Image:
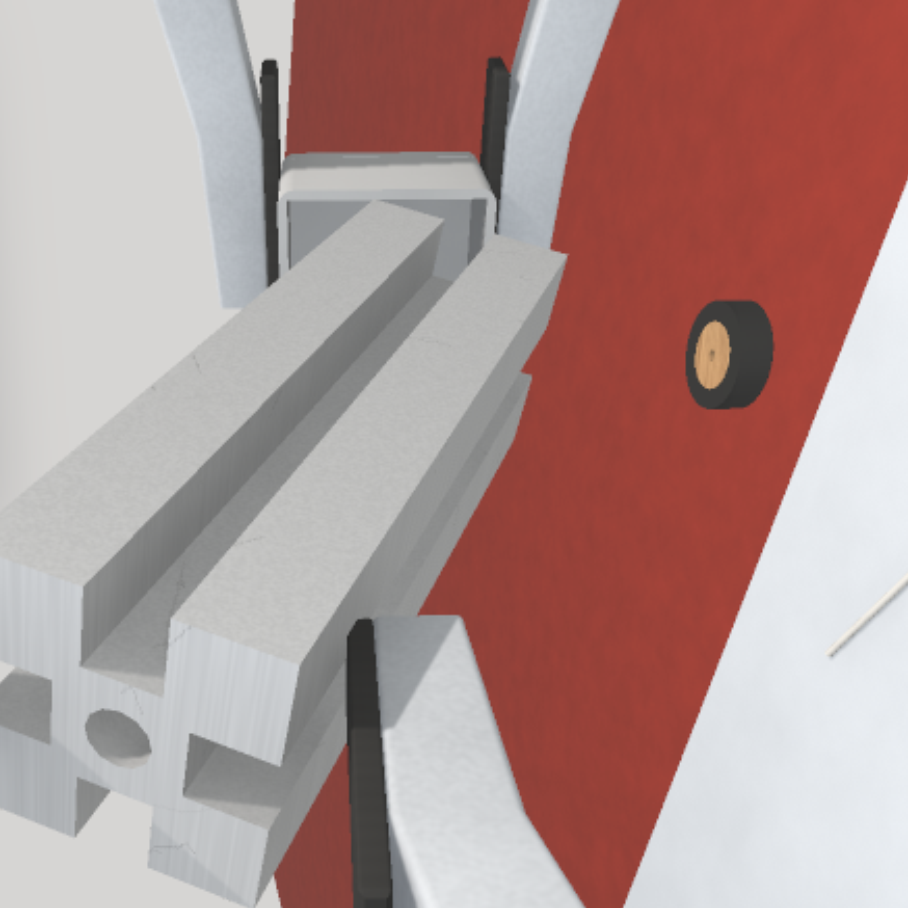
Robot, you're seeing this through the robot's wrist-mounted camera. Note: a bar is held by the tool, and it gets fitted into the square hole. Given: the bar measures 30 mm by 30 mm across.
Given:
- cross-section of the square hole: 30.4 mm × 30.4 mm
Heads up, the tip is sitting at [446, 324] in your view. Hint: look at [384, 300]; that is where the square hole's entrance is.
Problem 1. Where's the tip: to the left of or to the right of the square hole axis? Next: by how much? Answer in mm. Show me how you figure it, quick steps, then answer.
Tip at [446, 324], square hole at [384, 300]
Gap along the axis ≈ 7.5 mm
Pushed straight in, it lands at [442, 307]
Its miss has a component of 55.4 px to the right
Scale that way ≈ 6.34 px/mm
Offset = 55.4 / 6.34 = 8.7 mm
Answer: 8.7 mm right
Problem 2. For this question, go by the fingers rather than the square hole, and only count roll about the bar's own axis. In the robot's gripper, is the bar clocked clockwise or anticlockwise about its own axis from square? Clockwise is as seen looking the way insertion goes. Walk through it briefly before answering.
Across its tip, its midline runs from [356, 296] to [539, 352]
Square in the fingers, that would run from [355, 313] to [542, 335]
So it's rolled about 10° clockwise
Answer: Clockwise
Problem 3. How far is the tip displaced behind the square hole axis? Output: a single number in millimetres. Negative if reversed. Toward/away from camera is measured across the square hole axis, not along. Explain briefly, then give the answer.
Tip at [446, 324], square hole at [384, 300]
Gap along the axis ≈ 7.5 mm
Pushed straight in, it lands at [442, 307]
Its miss has a component of 21.0 px away from the viewer
Scale that way ≈ 6.23 px/mm
Offset = 21.0 / 6.23 = 3.4 mm
Answer: 3.4
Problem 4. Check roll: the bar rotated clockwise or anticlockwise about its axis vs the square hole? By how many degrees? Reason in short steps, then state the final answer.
Across its tip, its midline runs from [356, 296] to [539, 352]
Matched to the square hole, that would run from [355, 313] to [542, 335]
So it's rolled about 10° clockwise
Answer: 10° clockwise
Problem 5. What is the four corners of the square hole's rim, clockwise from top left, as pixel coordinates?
[286, 200], [487, 198], [473, 391], [291, 393]
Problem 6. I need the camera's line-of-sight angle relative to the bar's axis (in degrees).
24
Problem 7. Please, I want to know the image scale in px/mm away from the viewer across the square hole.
6.3
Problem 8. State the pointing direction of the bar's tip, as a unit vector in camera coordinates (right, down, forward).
[0.35, -0.58, 0.74]
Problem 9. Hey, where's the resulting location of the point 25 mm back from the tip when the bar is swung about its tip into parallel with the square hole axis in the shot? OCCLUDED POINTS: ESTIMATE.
[462, 386]
